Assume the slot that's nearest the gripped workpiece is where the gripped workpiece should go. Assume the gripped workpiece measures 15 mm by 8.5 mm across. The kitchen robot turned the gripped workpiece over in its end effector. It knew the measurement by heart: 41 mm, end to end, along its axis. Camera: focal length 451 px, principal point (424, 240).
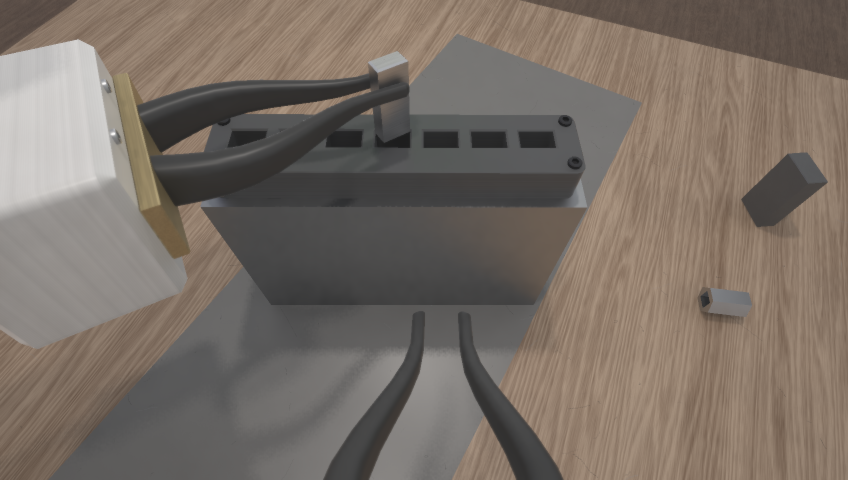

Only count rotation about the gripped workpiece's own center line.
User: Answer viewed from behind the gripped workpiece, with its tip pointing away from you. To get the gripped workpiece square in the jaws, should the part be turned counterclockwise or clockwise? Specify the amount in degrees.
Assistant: clockwise, 4 degrees
